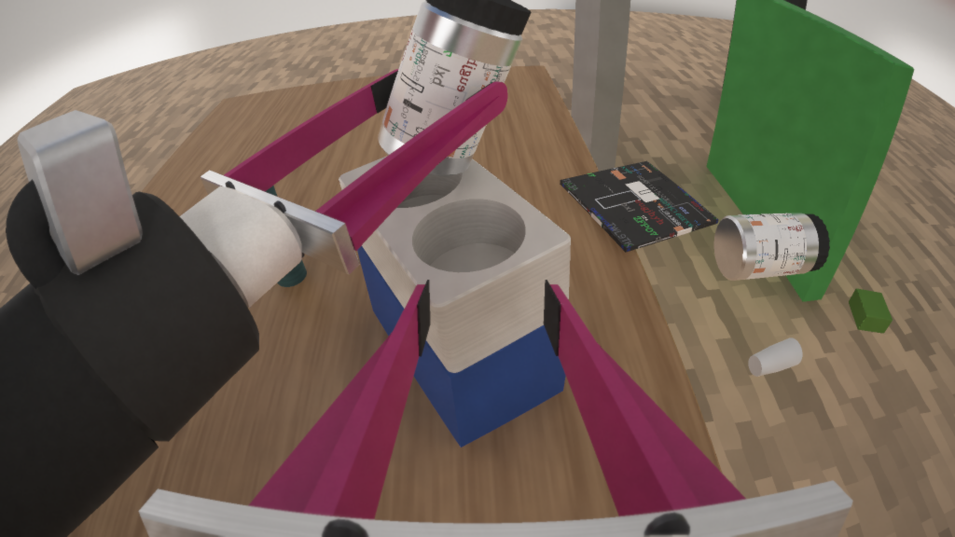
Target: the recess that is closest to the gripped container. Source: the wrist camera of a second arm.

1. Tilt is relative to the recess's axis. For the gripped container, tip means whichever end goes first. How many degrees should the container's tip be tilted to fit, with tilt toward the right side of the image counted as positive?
27°
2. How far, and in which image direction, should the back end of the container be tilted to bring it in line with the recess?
27° to the left
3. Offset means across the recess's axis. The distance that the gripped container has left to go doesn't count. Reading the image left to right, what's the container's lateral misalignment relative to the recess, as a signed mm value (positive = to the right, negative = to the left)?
+7.4 mm
